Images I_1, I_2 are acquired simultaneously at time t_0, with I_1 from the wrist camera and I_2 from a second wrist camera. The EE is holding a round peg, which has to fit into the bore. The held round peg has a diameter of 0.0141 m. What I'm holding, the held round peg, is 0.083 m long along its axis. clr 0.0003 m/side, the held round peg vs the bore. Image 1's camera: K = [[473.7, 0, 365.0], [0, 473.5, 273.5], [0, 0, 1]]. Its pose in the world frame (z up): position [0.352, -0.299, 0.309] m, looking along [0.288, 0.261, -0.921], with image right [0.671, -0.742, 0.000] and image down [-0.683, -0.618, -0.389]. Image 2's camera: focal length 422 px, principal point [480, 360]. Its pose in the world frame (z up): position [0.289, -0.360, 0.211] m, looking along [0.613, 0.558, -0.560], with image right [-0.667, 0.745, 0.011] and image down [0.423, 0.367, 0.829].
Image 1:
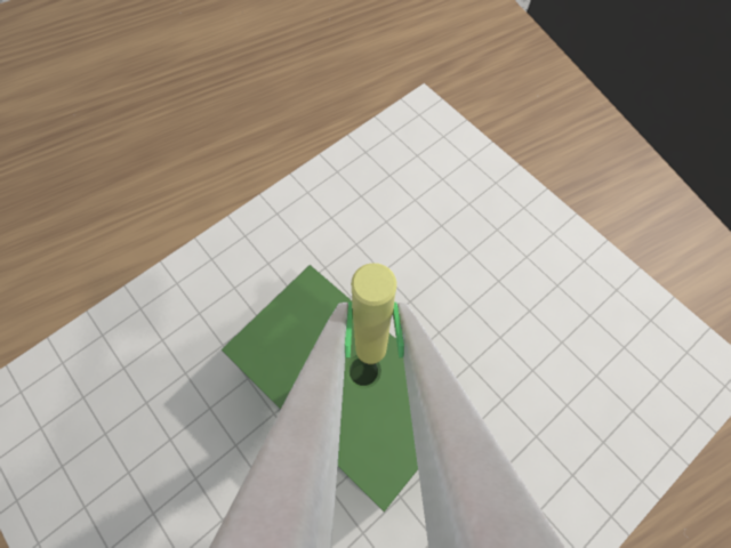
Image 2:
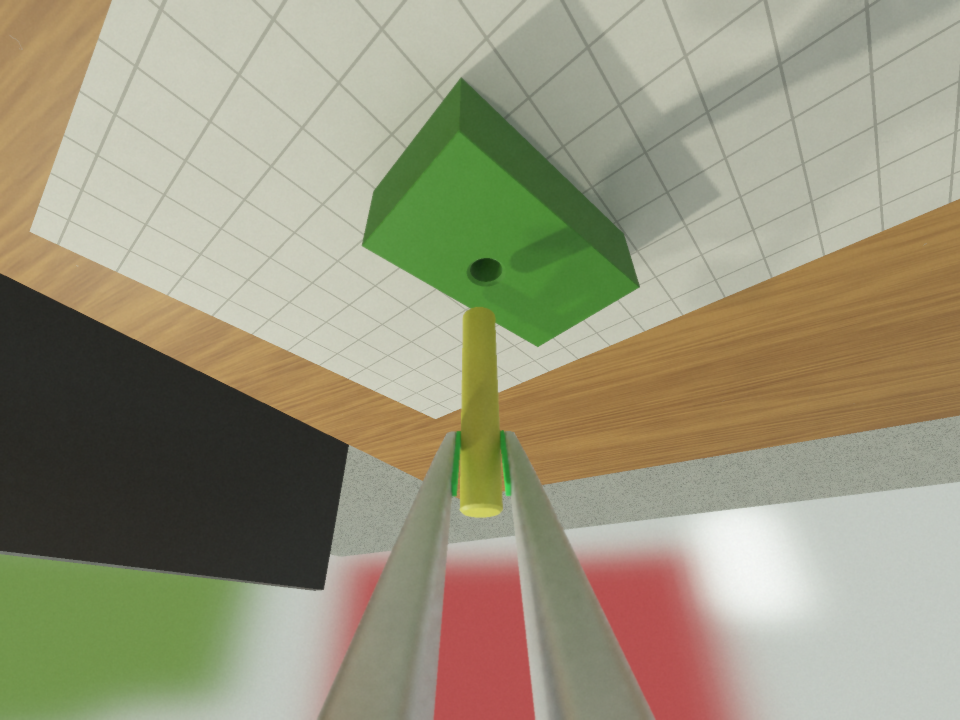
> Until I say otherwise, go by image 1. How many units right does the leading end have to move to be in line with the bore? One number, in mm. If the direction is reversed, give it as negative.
-3.5
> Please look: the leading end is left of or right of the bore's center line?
Right
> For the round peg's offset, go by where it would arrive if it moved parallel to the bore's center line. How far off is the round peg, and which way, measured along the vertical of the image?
6.0 mm toward the top
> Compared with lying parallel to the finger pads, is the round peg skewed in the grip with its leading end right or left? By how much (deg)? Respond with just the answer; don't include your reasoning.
0°
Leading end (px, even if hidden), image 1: [371, 349]
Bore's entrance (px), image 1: [363, 370]
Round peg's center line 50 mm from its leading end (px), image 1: [372, 315]
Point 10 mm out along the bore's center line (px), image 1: [363, 366]
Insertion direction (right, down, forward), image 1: [0.00, 0.39, 0.92]
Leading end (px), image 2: [478, 316]
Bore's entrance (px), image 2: [486, 272]
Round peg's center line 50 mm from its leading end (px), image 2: [480, 420]
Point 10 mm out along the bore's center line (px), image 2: [486, 289]
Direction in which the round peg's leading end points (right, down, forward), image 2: [-0.01, -0.83, 0.56]
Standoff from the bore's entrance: 20.3 mm
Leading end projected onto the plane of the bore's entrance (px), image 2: [478, 282]
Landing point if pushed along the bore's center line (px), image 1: [370, 358]
